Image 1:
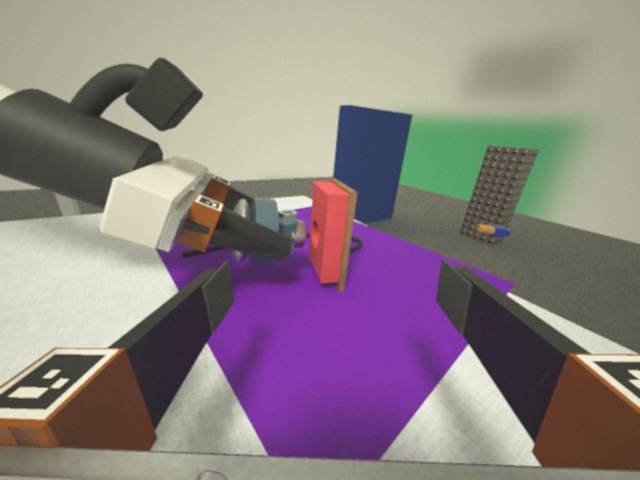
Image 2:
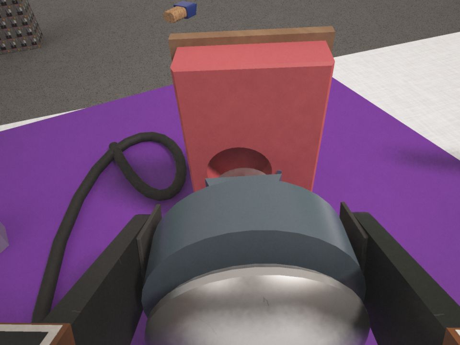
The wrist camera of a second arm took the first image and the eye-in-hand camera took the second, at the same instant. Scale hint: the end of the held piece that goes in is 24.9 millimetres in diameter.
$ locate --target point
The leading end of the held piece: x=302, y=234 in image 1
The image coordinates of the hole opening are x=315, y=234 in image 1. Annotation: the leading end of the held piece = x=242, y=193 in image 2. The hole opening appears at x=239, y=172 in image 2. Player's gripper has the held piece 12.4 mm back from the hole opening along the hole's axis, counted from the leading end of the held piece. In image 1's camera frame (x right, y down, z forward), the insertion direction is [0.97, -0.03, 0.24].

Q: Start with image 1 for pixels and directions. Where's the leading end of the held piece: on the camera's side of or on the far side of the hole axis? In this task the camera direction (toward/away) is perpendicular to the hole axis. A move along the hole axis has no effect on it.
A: camera's side
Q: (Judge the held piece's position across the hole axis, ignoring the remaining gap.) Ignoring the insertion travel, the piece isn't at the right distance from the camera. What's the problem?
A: It's too close to the camera.
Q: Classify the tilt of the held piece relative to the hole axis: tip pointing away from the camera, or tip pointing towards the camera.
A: away
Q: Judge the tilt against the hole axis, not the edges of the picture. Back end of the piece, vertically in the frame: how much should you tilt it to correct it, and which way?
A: 4.4°, down
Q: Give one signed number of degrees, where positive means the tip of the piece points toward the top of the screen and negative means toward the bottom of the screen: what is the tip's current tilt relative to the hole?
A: -4.4
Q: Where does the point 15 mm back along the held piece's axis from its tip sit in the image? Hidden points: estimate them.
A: x=286, y=233
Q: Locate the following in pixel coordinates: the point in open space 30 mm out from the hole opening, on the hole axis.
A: x=283, y=235
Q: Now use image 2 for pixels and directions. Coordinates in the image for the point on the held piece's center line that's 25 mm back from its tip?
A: x=247, y=245
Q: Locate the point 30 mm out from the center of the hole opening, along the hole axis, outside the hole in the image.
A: x=238, y=234
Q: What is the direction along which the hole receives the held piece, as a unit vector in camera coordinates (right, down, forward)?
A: [0.03, -0.69, 0.72]
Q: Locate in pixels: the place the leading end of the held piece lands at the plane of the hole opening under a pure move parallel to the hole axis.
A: x=242, y=170
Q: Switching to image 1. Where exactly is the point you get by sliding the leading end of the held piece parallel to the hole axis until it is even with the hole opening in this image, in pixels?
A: x=315, y=233
